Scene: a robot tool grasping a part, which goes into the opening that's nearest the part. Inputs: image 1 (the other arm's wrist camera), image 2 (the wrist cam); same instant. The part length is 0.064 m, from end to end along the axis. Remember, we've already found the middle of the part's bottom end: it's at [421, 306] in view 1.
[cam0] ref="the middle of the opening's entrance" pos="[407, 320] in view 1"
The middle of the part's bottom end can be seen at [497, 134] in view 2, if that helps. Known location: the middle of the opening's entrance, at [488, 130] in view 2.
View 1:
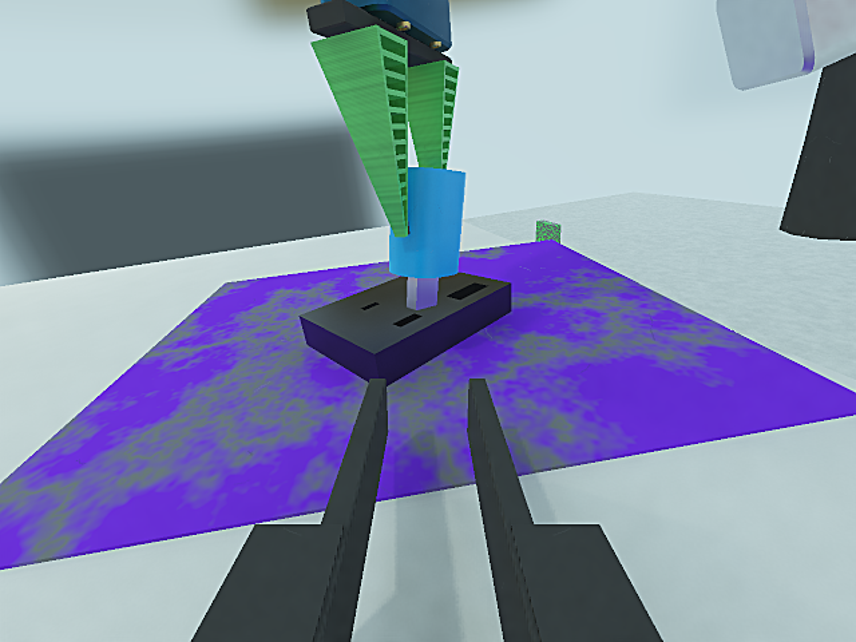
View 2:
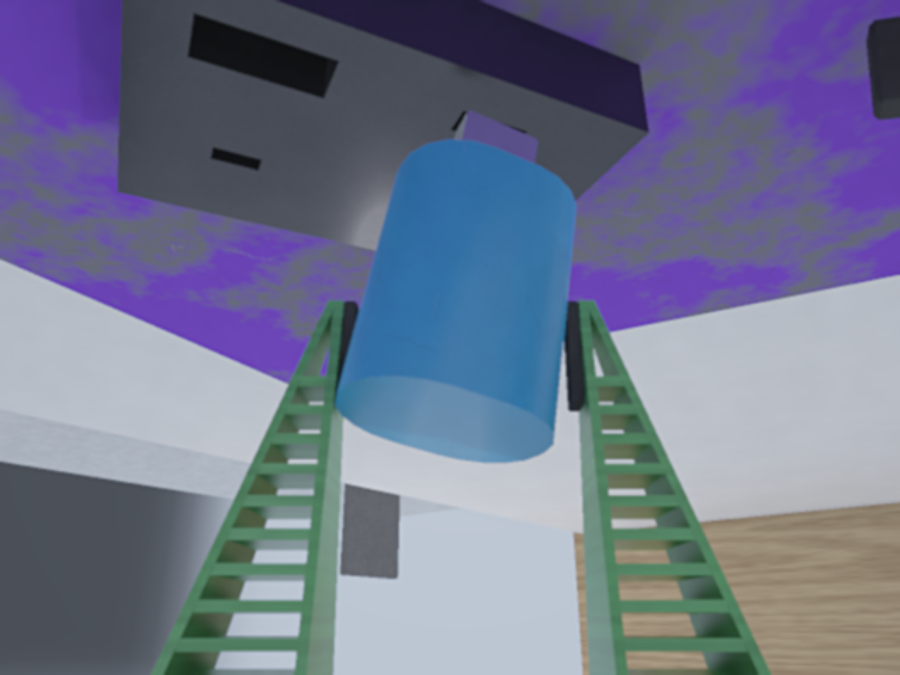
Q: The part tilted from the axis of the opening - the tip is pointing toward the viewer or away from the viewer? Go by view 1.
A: Toward
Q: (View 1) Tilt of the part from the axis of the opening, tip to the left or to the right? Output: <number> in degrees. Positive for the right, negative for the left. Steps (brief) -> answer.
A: Tip at [421, 306]
50 mm back along its center line: [427, 203]
If it were straight, that would be at [410, 204]
The difference has a component of 17.6 px to the right
At about 2.18 px/mm, that's 17.6 / 2.18 = 8.1 mm
Its tail end leans asin(8.1 / 50) = 9° that way, so its tip points to the left
=> -9
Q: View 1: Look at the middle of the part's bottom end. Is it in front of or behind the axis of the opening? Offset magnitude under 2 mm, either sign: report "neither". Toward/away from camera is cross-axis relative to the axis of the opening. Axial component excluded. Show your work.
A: View 1: tip at [421, 306], opening at [407, 320]
View 2: tip at [497, 134], opening at [488, 130]
Let g be the gap along the axis, d the offset away from view 1's camera, and s the offset to the right in view 1
s ≈ 8.2 mm
In view 1 it looks 5.9 mm out along the axis: 0.91 g + 0.42 d - 0.01 s = 5.9
In view 2 it looks 1.6 mm across the axis (right is positive): -0.93 d - 0.37 s = 1.6
Solving: g = 8.9 mm, d = -5.0 mm
=> In front
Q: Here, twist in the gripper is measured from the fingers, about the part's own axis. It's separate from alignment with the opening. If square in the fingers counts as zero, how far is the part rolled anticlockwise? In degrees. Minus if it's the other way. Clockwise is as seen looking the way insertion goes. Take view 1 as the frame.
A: -22
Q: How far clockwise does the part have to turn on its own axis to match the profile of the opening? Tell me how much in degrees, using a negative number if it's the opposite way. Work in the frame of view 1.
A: +3
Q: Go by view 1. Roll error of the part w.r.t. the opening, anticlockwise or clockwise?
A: Anticlockwise
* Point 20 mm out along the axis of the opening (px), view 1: [402, 284]
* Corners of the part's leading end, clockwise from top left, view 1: [407, 307], [427, 302], [436, 305], [416, 310]
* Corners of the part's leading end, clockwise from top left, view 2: [470, 109], [536, 138], [522, 157], [458, 130]
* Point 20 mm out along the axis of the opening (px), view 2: [491, 207]
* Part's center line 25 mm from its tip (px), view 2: [479, 231]
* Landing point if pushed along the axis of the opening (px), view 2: [495, 99]
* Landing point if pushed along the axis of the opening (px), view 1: [423, 322]
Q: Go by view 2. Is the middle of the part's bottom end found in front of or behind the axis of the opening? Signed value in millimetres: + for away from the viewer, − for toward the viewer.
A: -9.5
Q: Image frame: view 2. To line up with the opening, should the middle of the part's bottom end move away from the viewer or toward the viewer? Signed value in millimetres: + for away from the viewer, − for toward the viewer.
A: +9.5
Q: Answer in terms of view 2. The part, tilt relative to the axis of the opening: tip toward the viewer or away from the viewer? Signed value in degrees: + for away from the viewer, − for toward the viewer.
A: +7
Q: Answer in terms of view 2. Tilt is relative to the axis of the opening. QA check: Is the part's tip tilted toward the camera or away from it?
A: The tip is tilted 7° away from the camera.
